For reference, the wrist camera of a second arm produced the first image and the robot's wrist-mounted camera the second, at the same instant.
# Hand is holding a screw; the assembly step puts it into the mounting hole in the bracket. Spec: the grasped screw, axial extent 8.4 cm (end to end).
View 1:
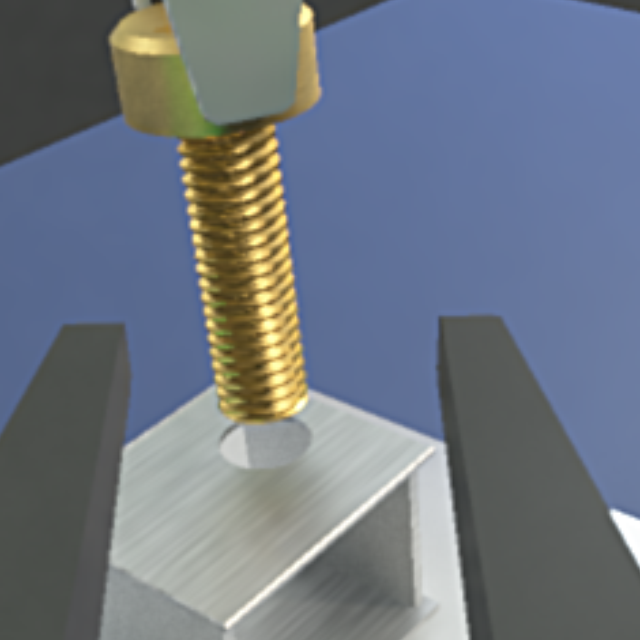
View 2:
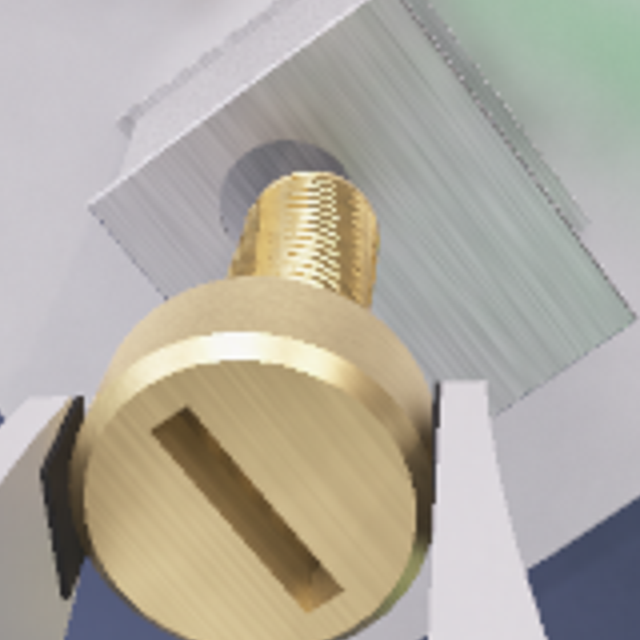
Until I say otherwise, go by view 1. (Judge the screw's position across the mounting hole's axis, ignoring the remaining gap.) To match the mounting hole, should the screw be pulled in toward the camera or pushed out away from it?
Pushed out

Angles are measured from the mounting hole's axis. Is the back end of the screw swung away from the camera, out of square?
Yes

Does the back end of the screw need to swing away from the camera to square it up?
No
